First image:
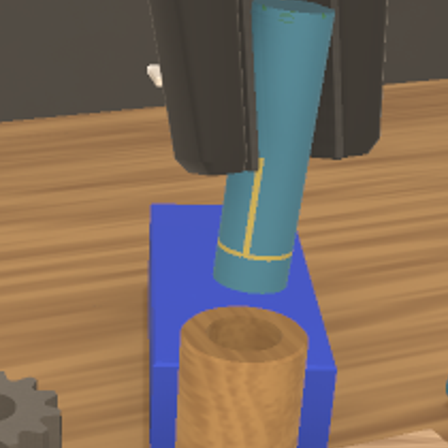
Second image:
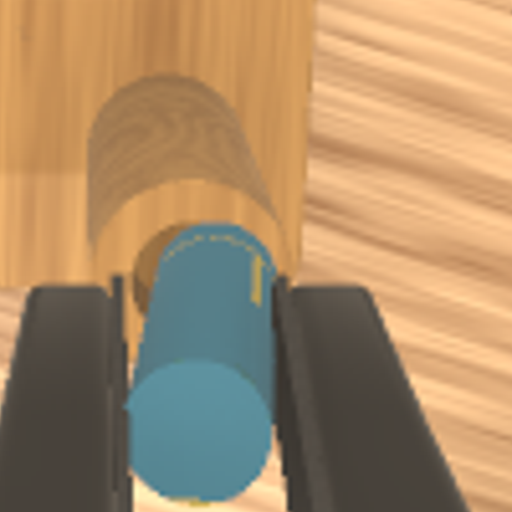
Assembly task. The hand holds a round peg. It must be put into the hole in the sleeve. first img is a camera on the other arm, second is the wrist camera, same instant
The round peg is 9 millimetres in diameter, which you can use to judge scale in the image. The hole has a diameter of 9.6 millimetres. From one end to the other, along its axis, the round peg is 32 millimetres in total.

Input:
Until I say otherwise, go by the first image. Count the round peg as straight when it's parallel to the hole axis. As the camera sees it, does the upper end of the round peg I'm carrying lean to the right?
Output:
Yes

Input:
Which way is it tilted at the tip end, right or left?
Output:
left

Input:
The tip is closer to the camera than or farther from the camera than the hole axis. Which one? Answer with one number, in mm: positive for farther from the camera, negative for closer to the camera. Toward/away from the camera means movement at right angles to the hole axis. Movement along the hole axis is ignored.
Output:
-3

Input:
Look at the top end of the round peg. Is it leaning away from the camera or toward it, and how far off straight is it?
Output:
Away from the camera, 4 degrees

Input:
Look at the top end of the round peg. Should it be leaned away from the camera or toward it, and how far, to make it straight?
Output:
Toward the camera, 4 degrees
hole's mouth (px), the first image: [244, 333]
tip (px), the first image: [249, 279]
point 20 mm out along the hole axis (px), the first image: [256, 181]
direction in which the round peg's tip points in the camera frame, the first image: [-0.11, 0.87, 0.47]
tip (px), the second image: [216, 280]
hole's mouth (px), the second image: [192, 282]
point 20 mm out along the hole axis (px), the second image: [207, 360]
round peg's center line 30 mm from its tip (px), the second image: [197, 424]
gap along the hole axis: 9 mm
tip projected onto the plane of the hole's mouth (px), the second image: [209, 251]
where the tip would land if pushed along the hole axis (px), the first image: [244, 343]

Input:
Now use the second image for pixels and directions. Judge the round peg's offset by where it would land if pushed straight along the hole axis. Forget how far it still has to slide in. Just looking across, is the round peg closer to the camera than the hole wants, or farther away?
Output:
closer
